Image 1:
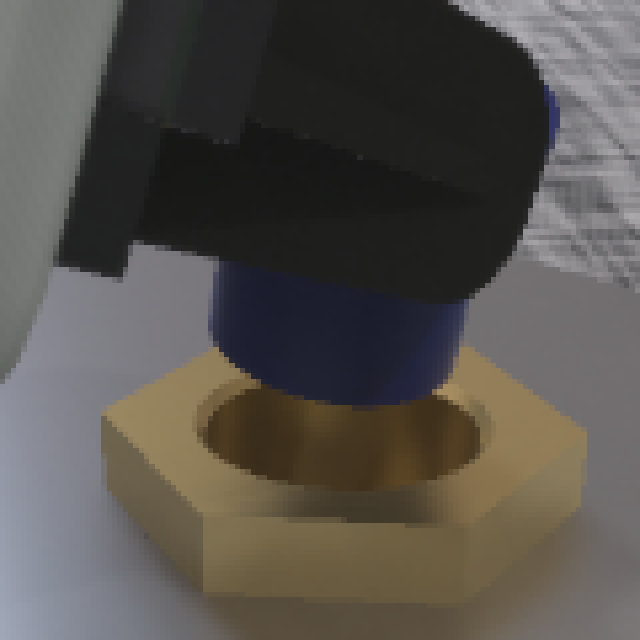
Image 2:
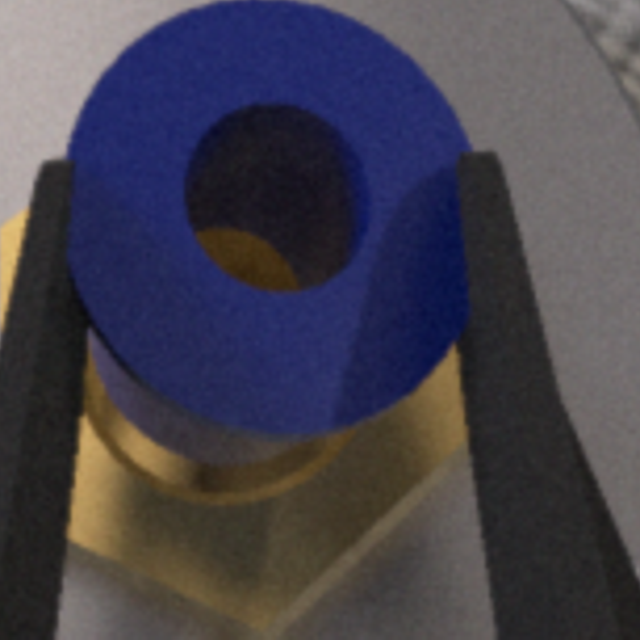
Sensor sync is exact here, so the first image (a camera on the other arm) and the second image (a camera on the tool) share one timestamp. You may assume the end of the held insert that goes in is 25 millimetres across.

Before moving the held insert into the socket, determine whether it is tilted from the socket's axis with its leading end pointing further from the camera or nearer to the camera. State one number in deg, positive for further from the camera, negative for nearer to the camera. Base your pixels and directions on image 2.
+1

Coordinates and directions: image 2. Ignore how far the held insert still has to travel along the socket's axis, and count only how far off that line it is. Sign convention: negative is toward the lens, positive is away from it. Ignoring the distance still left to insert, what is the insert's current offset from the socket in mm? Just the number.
-2.1

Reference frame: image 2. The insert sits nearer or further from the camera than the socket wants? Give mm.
Nearer, 2.1 mm.

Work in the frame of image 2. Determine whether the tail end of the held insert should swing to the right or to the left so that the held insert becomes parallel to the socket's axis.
left
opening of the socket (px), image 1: (344, 421)
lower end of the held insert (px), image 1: (333, 337)
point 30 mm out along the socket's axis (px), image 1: (352, 132)
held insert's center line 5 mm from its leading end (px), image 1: (341, 293)
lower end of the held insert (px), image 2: (224, 311)
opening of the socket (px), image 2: (227, 324)
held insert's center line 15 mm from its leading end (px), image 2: (252, 250)
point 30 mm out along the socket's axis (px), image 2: (217, 197)
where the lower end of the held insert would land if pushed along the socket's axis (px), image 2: (227, 347)
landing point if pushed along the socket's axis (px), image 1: (331, 428)

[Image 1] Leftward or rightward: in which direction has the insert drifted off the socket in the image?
Leftward

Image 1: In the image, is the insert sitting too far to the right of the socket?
No

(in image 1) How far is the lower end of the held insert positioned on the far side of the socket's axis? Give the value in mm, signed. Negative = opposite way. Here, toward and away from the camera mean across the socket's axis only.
-1.7
